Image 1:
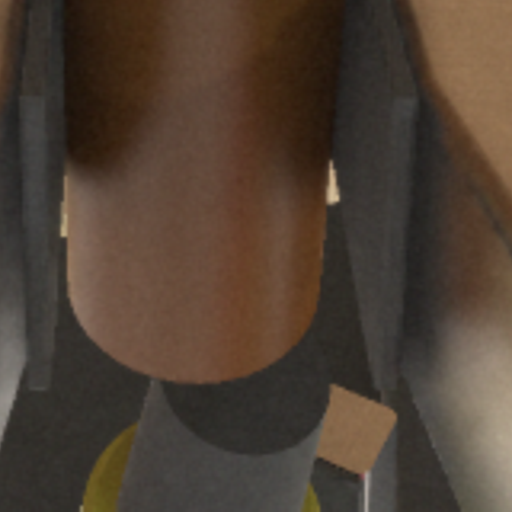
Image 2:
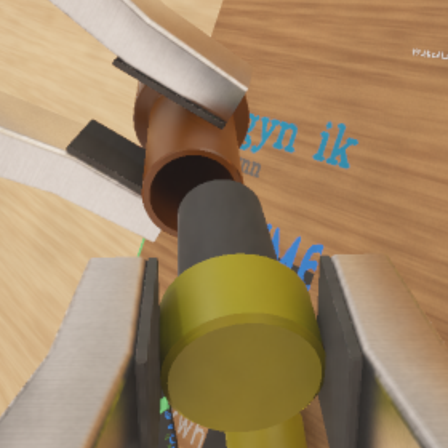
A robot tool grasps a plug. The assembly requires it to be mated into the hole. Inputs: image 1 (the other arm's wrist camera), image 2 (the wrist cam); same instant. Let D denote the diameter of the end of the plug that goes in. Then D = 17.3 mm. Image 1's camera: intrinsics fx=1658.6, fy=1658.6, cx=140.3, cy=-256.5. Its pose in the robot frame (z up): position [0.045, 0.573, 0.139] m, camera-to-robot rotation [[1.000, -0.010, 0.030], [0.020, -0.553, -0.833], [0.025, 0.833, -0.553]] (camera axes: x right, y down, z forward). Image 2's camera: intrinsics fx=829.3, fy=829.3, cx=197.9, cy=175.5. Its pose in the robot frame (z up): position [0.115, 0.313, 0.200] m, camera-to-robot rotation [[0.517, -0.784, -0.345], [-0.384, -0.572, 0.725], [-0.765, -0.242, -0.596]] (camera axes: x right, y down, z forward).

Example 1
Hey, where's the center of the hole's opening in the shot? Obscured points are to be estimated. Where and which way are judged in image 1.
(193, 280)

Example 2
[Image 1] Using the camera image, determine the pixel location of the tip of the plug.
(245, 372)

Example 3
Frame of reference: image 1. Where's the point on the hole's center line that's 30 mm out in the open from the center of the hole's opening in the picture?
(185, 503)

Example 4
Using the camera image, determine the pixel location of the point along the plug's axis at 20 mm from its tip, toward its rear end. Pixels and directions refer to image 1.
(213, 487)

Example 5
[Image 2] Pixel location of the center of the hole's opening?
(193, 195)

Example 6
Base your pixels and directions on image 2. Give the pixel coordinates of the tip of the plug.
(220, 214)

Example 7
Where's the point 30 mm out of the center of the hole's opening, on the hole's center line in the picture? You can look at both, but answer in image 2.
(195, 272)

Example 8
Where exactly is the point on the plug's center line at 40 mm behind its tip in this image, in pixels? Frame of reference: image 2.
(244, 377)

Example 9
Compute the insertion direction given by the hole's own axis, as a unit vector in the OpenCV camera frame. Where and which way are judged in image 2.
[-0.02, -0.41, 0.91]

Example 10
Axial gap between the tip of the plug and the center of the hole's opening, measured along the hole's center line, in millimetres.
15 mm

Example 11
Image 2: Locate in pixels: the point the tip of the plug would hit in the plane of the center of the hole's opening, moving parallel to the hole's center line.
(217, 181)

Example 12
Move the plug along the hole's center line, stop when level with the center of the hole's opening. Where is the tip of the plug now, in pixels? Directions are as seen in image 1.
(252, 256)

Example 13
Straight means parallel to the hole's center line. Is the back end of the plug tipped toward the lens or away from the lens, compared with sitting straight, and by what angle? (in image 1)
Away from the lens, 6.3°

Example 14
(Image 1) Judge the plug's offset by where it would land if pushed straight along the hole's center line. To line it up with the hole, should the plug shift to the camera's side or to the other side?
the camera's side

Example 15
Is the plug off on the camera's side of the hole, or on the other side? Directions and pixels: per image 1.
the other side

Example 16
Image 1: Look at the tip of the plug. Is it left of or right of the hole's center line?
Right

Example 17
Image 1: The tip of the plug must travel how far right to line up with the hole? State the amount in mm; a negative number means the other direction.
-5

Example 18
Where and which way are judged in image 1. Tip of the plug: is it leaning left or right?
Right.

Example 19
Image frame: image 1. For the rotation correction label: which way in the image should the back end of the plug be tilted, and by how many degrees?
Right, 6.8°

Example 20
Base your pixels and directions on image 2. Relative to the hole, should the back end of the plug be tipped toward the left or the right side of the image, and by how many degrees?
Toward the left side, 2.4 degrees

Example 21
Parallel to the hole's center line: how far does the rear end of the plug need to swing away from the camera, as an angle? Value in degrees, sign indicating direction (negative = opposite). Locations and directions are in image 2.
-9.0

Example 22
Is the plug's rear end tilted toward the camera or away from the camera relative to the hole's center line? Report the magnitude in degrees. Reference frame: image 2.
Away, 9.0°
